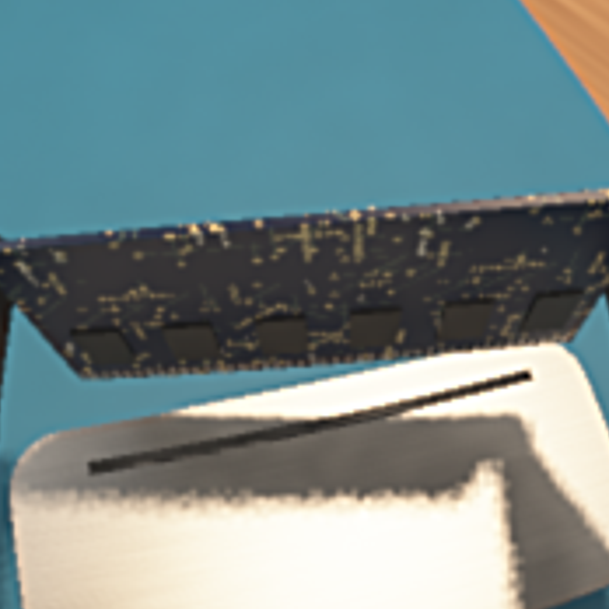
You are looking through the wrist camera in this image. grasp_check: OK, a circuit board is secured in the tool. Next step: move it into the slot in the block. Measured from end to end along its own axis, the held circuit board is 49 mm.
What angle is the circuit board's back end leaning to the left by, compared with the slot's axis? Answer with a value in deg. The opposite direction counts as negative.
5
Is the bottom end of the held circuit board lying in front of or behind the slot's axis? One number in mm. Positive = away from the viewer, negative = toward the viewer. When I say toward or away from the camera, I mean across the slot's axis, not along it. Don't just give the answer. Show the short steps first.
Lower end at (326, 361), slot at (321, 424)
Gap along the axis ≈ 16.8 mm
Pushed straight in, it lands at (318, 399)
Its miss has a component of 23.0 px away from the viewer
Scale that way ≈ 4.85 px/mm
Offset = 23.0 / 4.85 = 4.7 mm
So: 4.7
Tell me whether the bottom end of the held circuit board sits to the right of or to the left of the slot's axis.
Left
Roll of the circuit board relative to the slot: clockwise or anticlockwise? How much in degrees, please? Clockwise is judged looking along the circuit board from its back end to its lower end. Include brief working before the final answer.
Across its lower end, its midline runs from (92, 375) to (559, 339)
Matched to the slot, that would run from (95, 417) to (548, 299)
So it's rolled about 11° clockwise
So: Clockwise, 11 degrees
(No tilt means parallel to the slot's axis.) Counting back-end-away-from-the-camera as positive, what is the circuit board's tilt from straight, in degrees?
-7 degrees
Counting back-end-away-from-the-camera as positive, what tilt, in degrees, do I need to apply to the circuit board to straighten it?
7 degrees
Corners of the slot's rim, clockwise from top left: (92, 460), (525, 369), (530, 381), (94, 474)
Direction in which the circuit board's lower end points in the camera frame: [0.13, 0.49, 0.86]
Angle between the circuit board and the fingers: 83 degrees
